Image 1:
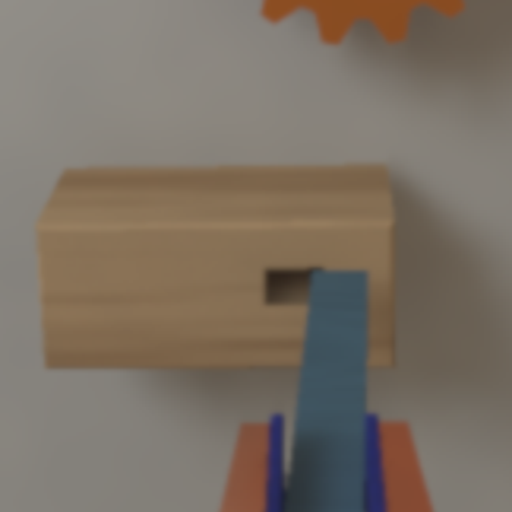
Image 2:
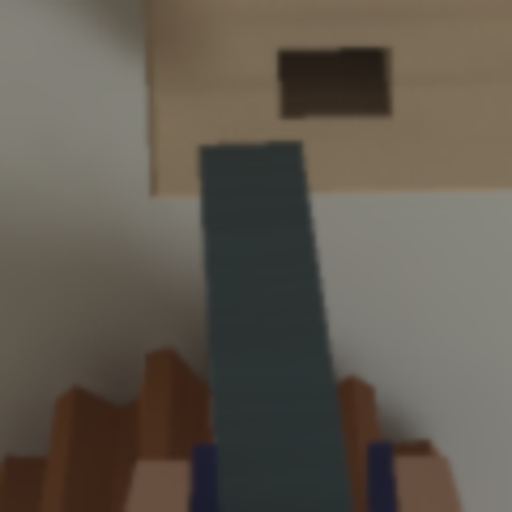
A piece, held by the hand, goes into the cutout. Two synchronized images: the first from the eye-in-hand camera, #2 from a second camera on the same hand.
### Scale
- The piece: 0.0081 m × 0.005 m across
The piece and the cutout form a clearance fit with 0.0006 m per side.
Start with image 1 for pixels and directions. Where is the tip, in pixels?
(340, 286)

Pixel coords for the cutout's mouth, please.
(294, 286)

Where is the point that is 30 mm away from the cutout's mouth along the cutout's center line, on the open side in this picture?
(288, 400)

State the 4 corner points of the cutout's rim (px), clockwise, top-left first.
(263, 268), (324, 267), (324, 305), (264, 305)

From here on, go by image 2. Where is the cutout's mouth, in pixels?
(335, 83)

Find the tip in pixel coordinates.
(250, 171)

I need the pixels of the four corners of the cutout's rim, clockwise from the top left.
(277, 49), (391, 46), (392, 116), (279, 118)

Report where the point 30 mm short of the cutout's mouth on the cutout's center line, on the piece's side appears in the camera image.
(354, 280)

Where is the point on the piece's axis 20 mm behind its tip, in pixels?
(265, 320)

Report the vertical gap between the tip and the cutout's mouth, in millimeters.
7.3

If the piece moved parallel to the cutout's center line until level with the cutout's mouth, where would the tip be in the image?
(250, 127)

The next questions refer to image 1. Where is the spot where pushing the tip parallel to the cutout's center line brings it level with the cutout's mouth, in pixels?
(339, 263)

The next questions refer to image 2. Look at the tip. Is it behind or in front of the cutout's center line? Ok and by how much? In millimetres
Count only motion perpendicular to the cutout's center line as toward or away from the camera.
3.5 mm behind

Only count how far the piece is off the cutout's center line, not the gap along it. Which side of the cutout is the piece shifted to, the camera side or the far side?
The far side, 3.5 mm.

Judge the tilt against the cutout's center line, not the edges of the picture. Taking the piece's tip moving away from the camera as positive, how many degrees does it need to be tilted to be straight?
2°

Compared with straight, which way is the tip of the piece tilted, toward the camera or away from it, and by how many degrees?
Toward the camera, 2°

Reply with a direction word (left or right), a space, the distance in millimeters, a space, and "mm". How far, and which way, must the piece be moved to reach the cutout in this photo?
right 7.1 mm

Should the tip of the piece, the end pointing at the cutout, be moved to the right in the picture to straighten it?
Yes

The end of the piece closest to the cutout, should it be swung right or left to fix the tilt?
It should be swung right.

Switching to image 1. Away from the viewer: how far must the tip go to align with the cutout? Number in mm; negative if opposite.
3.9

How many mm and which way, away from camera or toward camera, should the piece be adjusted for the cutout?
3.9 mm away from the camera.
